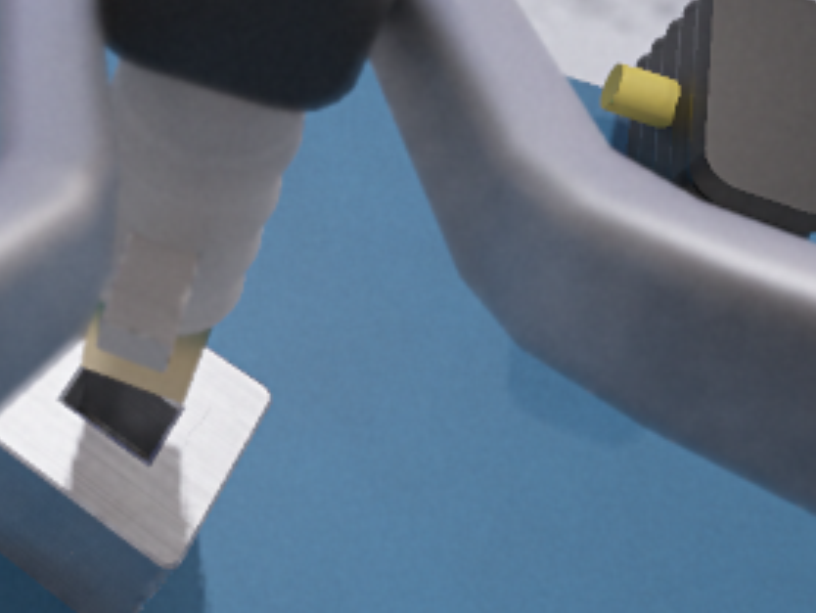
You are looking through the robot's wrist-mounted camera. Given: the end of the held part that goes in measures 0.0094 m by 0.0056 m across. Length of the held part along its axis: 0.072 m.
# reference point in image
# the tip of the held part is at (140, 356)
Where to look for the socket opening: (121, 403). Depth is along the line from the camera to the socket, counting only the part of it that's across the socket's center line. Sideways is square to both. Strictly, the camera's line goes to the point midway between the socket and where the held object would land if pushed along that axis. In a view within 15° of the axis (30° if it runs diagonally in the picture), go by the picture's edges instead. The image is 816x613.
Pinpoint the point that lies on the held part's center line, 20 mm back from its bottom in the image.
(166, 255)

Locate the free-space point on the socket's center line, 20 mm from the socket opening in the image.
(147, 333)

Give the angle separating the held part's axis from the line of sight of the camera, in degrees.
22

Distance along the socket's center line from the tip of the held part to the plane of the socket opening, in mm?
14.2 mm

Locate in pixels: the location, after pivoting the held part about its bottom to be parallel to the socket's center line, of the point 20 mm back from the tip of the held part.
(174, 267)

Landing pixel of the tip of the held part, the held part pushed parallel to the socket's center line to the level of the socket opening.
(122, 404)

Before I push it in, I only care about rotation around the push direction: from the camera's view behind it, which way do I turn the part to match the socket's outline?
Clockwise

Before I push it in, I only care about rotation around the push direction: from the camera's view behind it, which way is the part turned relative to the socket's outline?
Counterclockwise

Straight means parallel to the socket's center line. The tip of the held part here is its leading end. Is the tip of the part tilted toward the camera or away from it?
toward

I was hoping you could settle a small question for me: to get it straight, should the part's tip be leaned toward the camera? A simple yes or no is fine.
No
